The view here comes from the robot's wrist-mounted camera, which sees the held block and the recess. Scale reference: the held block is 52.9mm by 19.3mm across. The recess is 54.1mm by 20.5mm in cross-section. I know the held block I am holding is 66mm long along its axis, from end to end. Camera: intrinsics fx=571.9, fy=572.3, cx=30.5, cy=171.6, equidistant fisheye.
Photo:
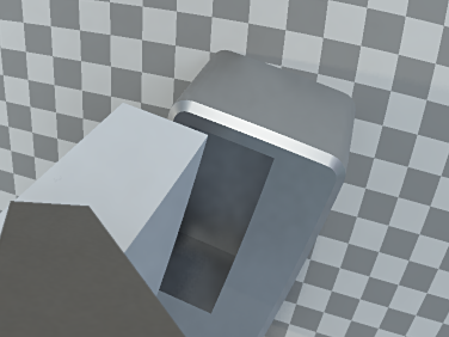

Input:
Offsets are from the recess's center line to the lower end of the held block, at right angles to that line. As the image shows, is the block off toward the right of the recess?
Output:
No

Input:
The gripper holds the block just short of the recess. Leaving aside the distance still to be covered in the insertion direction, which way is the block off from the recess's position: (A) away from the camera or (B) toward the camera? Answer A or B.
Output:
B

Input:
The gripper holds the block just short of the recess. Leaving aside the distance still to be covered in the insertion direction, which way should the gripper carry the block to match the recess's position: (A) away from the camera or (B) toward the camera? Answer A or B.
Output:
A

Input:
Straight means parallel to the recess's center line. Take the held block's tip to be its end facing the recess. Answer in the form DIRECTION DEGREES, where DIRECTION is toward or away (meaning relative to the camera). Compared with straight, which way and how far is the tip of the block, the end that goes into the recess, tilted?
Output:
away 2
